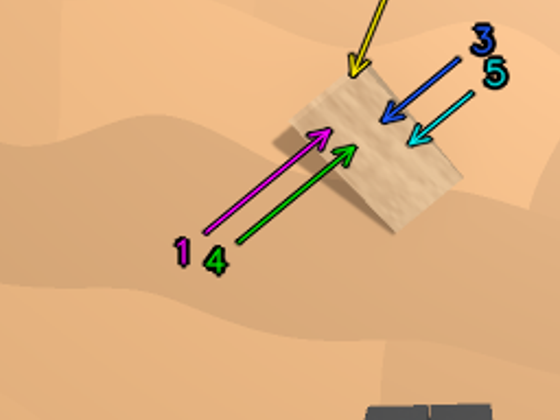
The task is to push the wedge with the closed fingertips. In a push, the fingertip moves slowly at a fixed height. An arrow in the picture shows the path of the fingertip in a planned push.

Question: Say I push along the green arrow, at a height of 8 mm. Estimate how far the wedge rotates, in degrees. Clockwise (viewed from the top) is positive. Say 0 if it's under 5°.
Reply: 0
